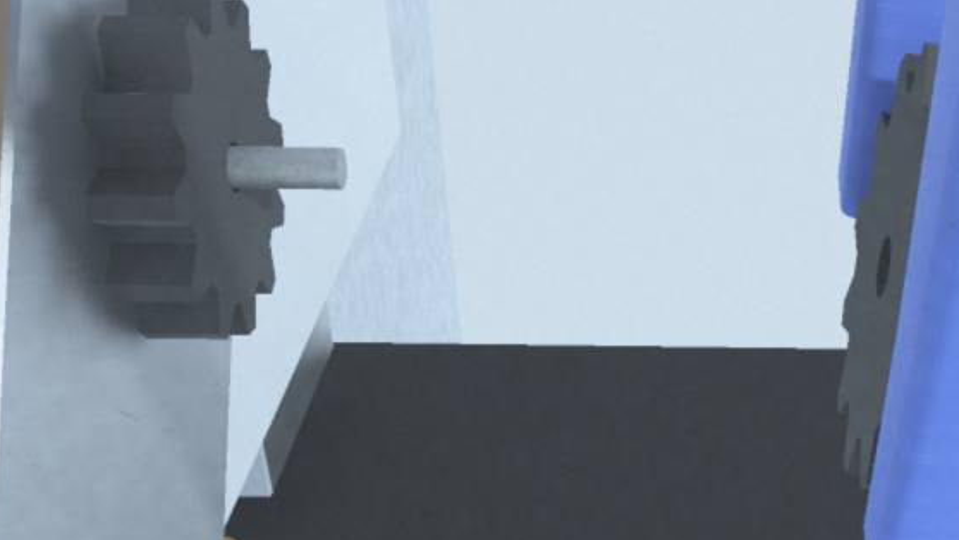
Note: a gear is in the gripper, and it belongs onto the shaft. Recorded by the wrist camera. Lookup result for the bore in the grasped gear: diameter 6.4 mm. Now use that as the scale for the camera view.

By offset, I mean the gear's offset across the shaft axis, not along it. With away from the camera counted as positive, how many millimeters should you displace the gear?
43 mm
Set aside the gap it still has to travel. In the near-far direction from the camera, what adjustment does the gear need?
Move it farther from the camera.
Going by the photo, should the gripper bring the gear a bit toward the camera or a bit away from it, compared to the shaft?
A bit away from the camera, 43 mm.
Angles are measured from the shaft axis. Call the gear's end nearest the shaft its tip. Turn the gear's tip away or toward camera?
away
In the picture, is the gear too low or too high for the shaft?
It's too low in the picture.
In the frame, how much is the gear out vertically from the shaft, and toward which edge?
10 mm, toward the bottom edge
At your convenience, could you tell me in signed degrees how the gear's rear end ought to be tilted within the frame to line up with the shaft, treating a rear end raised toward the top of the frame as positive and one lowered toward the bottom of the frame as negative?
+7°
